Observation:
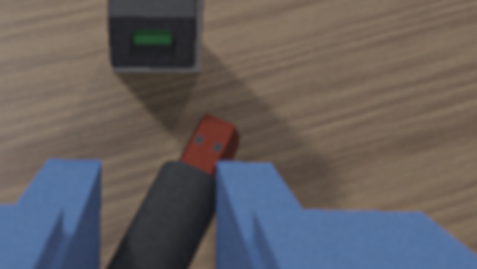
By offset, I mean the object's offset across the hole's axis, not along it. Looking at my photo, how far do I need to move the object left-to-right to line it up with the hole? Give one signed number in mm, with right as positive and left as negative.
-12 mm
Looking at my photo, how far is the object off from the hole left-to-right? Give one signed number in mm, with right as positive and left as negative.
+12 mm
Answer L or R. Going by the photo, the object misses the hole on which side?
R
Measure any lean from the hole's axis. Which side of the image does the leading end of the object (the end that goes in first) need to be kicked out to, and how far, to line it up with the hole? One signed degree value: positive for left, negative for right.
25°
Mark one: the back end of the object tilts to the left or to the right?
left
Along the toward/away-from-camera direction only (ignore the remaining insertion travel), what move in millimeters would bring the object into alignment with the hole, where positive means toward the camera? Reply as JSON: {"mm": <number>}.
{"mm": 12}
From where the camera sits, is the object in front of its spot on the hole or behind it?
behind
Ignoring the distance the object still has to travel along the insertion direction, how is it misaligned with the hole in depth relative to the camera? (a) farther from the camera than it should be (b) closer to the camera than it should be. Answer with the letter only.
a
